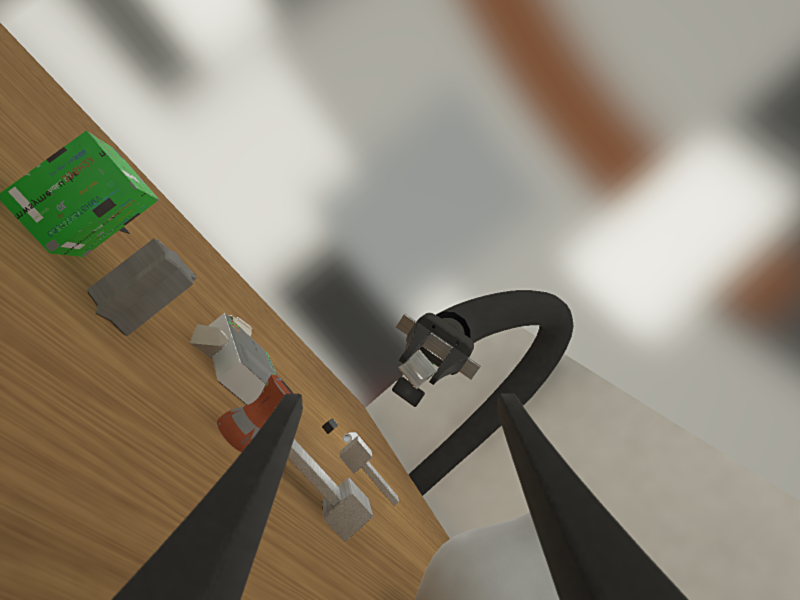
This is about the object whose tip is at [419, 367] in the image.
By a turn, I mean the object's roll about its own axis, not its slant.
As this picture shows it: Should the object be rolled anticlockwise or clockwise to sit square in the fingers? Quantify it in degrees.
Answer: anticlockwise, 14°
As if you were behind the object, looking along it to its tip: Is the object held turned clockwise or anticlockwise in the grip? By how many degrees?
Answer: anticlockwise, 14°
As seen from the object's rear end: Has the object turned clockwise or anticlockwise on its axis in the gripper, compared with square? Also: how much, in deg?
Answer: anticlockwise, 14°
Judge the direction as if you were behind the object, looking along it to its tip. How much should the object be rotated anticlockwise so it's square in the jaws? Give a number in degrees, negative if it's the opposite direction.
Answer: -14
